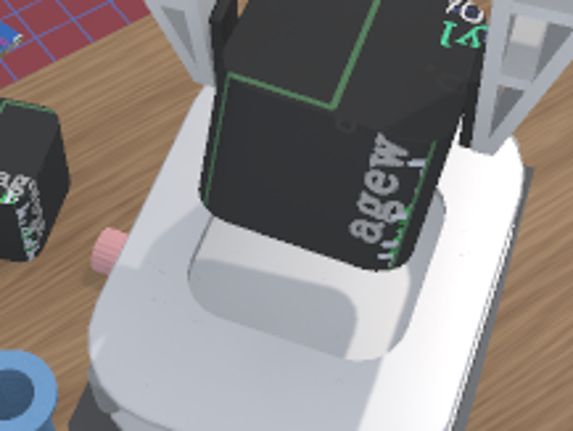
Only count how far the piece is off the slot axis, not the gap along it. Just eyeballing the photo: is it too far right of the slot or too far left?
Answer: It's too far right.

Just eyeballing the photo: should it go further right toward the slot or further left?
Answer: It should go further left.

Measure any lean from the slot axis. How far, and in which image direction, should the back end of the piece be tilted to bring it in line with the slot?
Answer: 10° to the left

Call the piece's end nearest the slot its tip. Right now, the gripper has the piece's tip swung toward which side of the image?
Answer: Left

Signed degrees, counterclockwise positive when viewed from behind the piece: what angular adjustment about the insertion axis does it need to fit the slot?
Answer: -2

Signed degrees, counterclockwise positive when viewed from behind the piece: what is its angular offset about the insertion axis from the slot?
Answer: +2

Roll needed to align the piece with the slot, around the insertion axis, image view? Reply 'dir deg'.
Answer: cw 2

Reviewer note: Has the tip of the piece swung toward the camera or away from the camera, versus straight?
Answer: The tip has swung 12° toward the camera.
